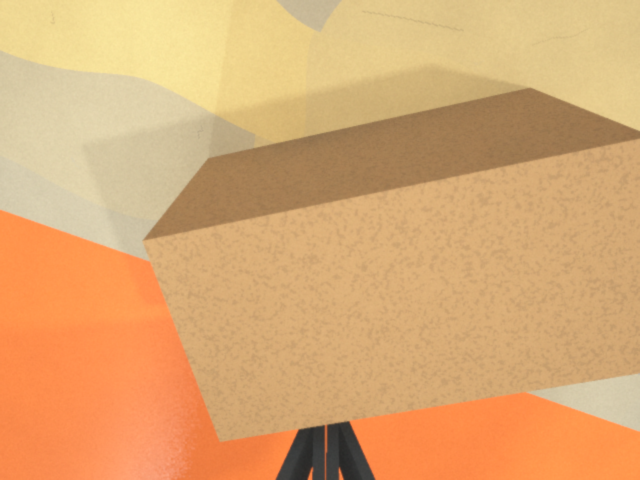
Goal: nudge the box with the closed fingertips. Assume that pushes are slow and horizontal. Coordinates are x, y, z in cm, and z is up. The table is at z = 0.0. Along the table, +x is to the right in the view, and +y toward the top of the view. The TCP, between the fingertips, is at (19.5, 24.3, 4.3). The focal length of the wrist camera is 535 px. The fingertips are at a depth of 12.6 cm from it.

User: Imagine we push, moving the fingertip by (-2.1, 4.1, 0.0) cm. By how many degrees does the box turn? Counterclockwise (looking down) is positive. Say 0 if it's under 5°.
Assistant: -39
